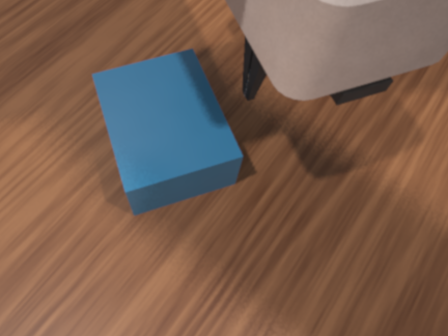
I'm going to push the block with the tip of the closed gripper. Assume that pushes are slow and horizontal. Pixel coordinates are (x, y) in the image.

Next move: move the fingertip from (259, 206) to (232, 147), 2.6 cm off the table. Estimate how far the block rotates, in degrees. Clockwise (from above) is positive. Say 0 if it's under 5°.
-10
